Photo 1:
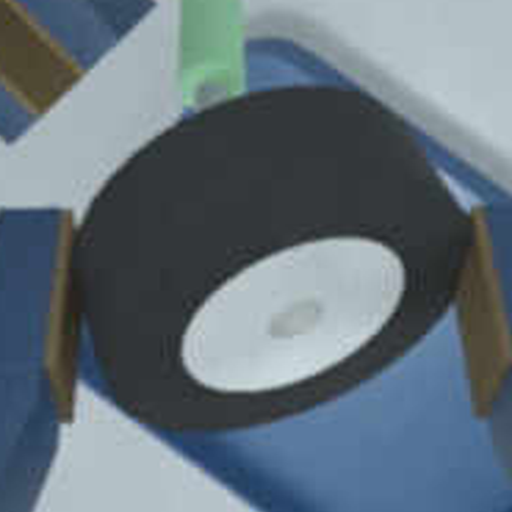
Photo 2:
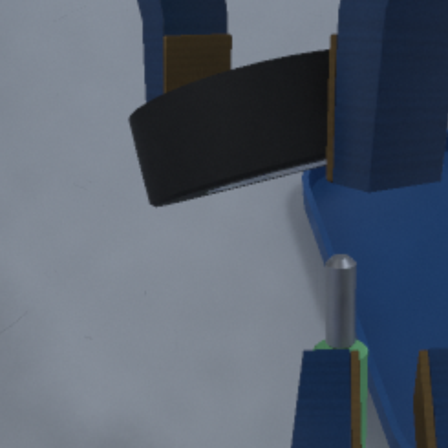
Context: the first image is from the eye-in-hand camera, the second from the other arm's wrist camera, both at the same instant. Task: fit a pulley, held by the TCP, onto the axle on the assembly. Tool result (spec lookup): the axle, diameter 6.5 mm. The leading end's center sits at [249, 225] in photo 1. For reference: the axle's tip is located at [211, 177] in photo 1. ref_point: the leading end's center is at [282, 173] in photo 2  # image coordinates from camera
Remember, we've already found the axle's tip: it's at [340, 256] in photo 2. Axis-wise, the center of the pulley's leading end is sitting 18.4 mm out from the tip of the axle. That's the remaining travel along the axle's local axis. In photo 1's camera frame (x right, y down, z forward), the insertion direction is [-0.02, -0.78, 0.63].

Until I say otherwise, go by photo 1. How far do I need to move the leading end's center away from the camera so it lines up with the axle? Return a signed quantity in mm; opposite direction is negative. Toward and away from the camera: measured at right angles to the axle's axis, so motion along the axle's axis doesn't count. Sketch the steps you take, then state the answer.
Photo 1: leading end at [249, 225], axle at [211, 177]
Photo 2: leading end at [282, 173], axle at [340, 256]
Let g be the gap along the axis, d the offset away from photo 1's camera, and s the offset to the right in photo 1
s ≈ 5.8 mm
In photo 1 it looks 6.9 mm out along the axis: 0.75 g + 0.66 d - 0.02 s = 6.9
In photo 2 it looks -11.7 mm across the axis (right is positive): 0.74 d - 0.67 s = -11.7
Solving: g = 18.6 mm, d = -10.6 mm
Final answer: 10.6

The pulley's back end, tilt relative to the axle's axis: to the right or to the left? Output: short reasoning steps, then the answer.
Leading end at [249, 225]
10 mm back along its center line: [274, 276]
If it were straight, that would be at [251, 281]
The difference has a component of 22.9 px to the right
At about 7.16 px/mm, that's 22.9 / 7.16 = 3.2 mm
Its back end leans asin(3.2 / 10) = 19° that way, so its leading end points to the left
Final answer: Right

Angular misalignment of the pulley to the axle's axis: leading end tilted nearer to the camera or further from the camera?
Further
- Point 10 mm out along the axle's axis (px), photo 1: [212, 225]
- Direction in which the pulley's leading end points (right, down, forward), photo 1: [-0.34, -0.71, 0.62]
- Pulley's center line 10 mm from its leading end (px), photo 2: [270, 124]
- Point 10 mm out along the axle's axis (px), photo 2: [341, 210]
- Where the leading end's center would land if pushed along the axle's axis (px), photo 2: [284, 261]
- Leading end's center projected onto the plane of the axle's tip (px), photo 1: [246, 133]

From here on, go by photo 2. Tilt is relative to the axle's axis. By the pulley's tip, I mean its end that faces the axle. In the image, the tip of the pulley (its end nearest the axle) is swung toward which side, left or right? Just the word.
right

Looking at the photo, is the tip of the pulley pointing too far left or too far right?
It's pointing too far right.
